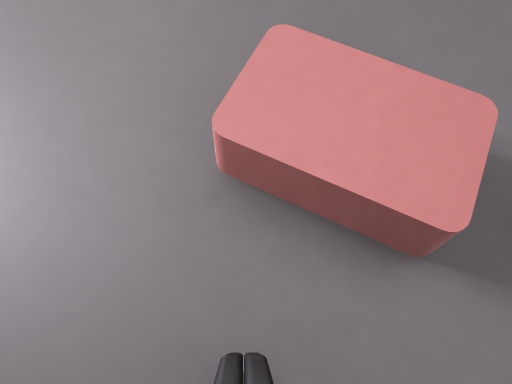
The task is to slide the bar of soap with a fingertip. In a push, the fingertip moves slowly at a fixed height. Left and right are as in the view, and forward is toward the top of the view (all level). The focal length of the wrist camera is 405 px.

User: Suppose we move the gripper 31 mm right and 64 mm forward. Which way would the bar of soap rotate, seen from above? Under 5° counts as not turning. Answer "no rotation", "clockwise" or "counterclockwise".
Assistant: no rotation
